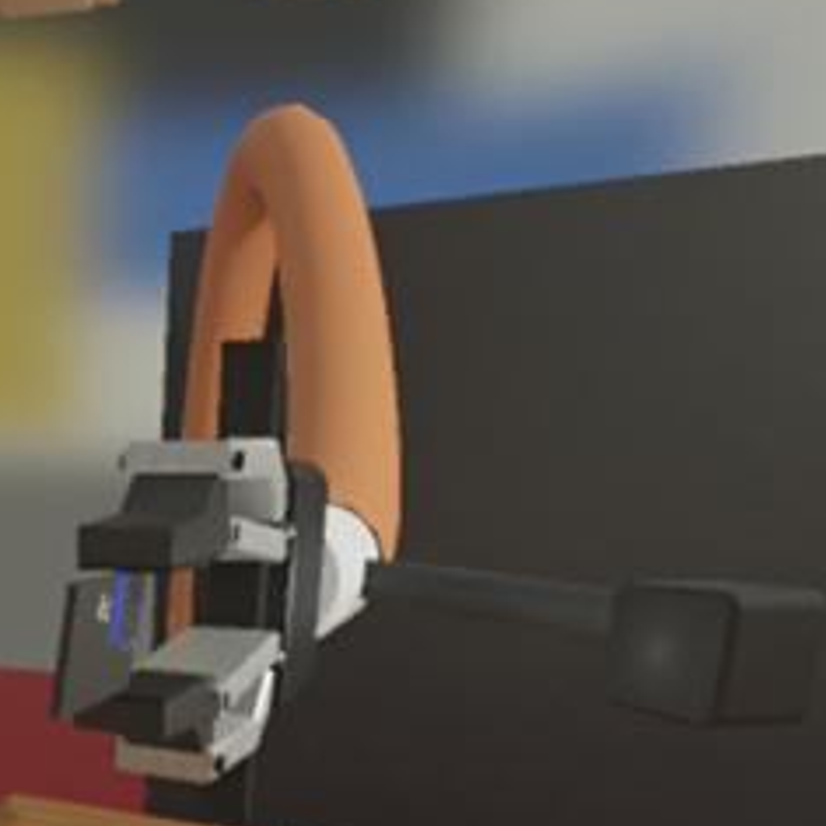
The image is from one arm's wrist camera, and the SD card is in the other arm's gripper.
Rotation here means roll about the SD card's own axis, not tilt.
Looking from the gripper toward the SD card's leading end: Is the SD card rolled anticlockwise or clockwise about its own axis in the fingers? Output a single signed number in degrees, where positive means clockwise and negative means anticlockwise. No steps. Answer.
-8
